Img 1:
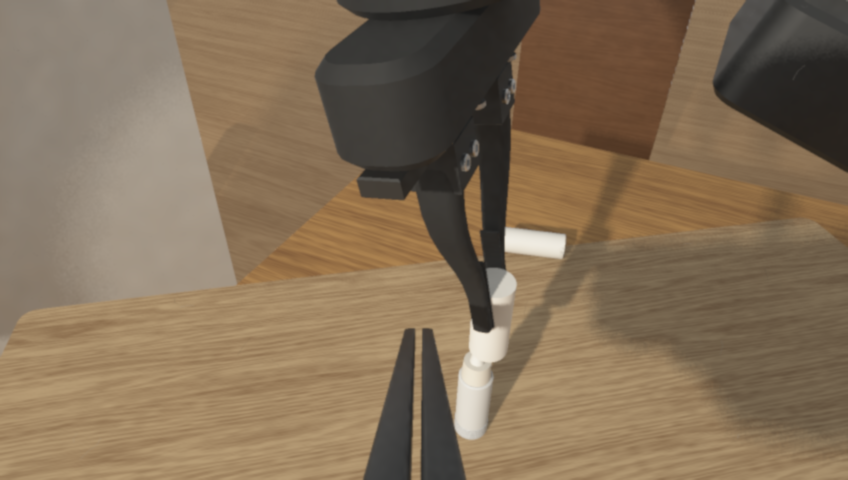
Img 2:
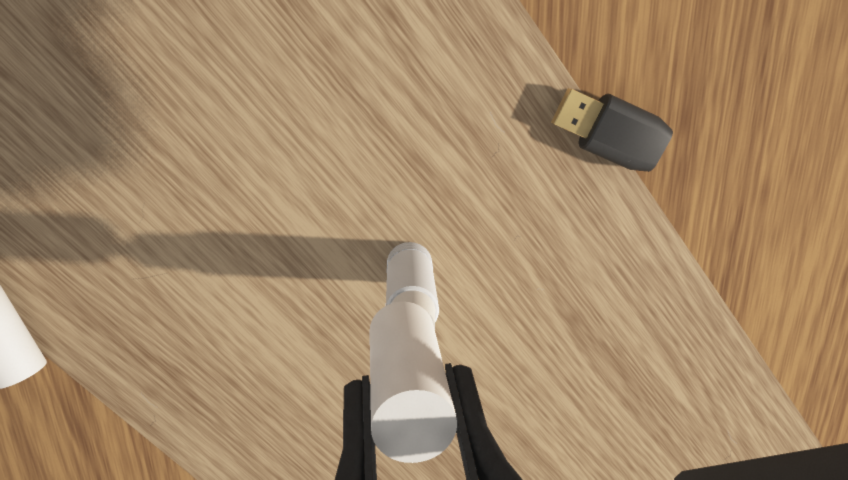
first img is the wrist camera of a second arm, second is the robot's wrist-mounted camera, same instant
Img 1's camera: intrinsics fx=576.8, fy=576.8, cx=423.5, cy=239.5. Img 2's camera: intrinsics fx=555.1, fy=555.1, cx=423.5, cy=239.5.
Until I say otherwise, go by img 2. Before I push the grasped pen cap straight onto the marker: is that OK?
No. Swing the grasped pen cap's rear end 3 deg left, pivoting on its leading end. Shift the grasped pen cap 3.1 mm right and 3.1 mm away from the camera. Then slide it straight on.
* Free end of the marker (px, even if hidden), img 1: (478, 350)
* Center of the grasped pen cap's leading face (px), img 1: (488, 347)
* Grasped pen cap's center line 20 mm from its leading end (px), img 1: (491, 316)
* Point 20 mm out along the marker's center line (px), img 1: (482, 318)
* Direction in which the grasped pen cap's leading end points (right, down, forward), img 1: [0.01, 0.76, 0.65]
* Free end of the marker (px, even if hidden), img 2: (413, 339)
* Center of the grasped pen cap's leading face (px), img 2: (401, 330)
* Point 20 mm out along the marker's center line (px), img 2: (416, 382)
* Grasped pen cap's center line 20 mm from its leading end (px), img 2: (407, 371)
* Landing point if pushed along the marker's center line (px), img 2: (401, 329)
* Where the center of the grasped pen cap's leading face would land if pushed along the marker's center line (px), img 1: (488, 348)
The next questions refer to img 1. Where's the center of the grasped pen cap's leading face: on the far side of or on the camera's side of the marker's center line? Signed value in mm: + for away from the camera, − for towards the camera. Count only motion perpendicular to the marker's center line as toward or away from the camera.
2.1
